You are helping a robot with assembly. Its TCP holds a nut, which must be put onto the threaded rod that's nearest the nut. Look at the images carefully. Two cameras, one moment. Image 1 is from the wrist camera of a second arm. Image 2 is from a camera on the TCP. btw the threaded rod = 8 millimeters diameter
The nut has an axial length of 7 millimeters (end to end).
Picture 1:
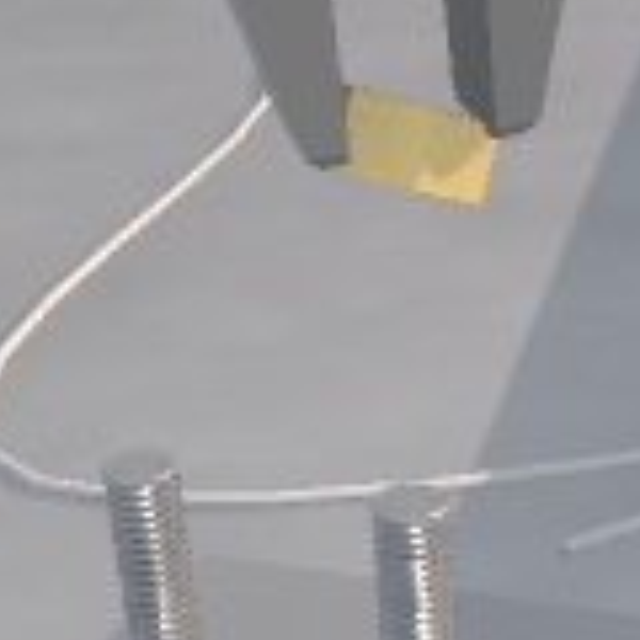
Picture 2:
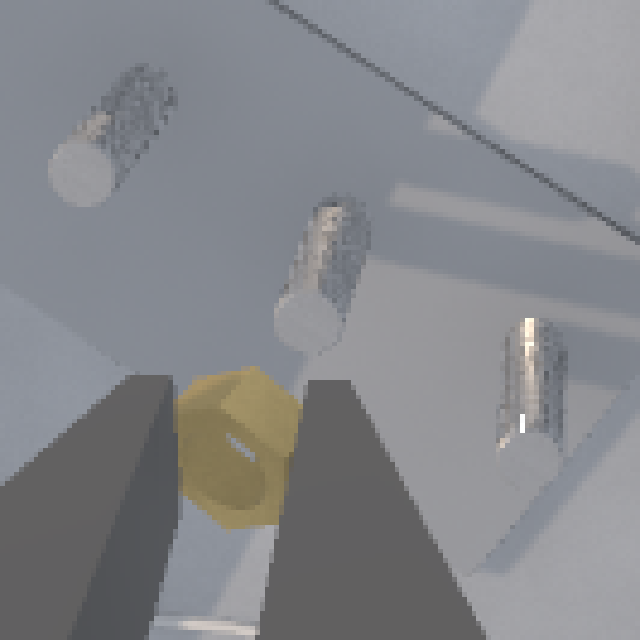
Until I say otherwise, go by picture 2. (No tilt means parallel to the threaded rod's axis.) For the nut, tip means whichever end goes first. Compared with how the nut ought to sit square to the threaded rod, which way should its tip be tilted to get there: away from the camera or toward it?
Away from the camera
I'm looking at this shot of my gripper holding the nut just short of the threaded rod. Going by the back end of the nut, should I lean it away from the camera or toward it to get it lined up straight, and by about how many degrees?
Toward the camera, 17°
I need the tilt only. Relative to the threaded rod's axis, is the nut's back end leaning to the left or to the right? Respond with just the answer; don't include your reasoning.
Left
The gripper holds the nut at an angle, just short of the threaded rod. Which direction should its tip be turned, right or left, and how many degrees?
Left, 16 degrees
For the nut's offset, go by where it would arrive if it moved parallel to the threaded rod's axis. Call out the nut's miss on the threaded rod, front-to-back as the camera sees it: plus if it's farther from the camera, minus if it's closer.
-3.6 mm
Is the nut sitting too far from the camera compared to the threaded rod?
No
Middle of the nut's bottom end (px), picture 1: (398,185)
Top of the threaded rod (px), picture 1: (410,500)
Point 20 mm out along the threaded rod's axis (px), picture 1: (398,304)
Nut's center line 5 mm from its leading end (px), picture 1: (413,125)
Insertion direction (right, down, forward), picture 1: [0.04, 0.84, 0.54]
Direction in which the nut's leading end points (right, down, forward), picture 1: [-0.26, 0.92, 0.29]
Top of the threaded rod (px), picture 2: (307,323)
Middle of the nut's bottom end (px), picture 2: (260,428)
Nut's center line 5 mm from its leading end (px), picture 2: (233,458)
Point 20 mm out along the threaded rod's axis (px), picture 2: (280,404)
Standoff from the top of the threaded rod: 0.0322 m
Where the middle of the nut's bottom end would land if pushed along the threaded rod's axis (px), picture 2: (308,292)
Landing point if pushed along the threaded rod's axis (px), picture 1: (417,518)
